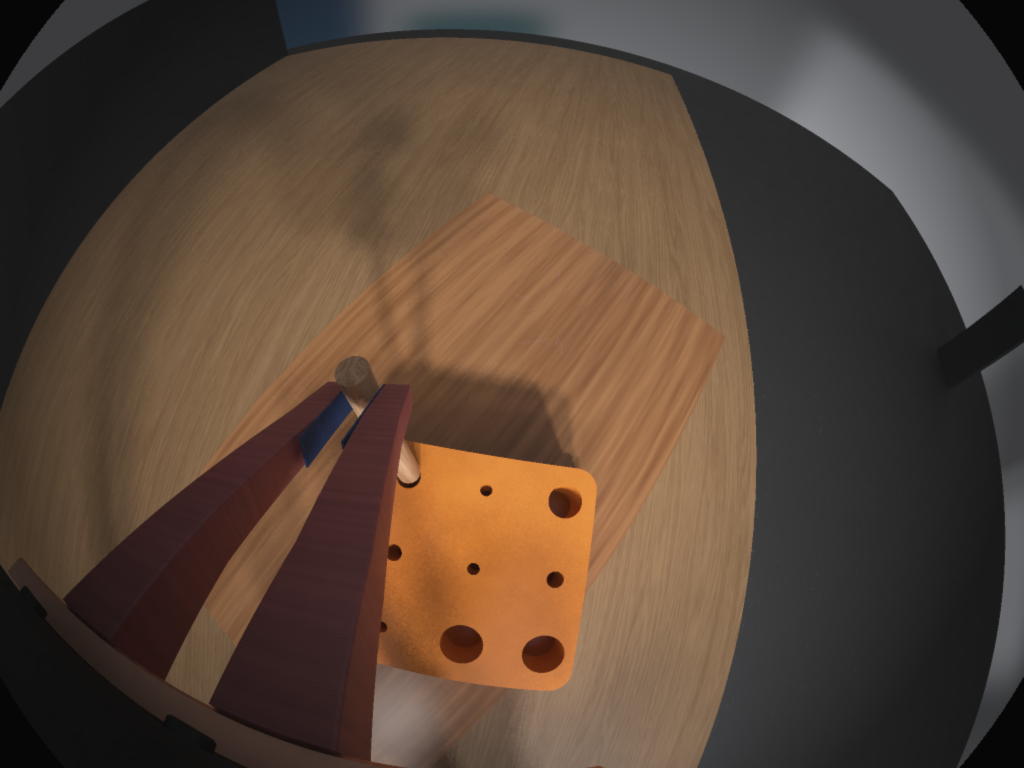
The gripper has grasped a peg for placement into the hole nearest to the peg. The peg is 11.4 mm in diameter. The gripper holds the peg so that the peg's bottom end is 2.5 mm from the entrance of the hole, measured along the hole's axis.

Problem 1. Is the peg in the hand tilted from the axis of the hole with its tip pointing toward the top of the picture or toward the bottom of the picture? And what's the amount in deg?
down, 11 deg
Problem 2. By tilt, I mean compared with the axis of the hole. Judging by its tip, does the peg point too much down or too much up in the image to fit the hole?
down
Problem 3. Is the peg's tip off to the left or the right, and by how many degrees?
The right, 2°
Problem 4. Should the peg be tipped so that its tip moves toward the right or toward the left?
Its tip should move toward the left.
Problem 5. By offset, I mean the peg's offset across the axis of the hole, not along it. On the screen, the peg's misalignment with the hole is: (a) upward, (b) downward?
(a) upward
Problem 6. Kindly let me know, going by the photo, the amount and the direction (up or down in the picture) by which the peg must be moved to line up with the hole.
Down, 1.4 mm
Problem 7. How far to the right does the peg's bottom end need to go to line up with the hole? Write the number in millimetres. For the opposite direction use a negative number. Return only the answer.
-0.6
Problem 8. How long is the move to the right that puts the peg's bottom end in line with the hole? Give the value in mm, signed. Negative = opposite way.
-0.6
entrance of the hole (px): [408, 475]
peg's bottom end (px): [408, 472]
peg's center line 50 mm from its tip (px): [380, 423]
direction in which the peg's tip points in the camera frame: [-0.03, 0.57, 0.82]
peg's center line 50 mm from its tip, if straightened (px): [381, 448]
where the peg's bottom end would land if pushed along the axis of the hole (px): [409, 473]
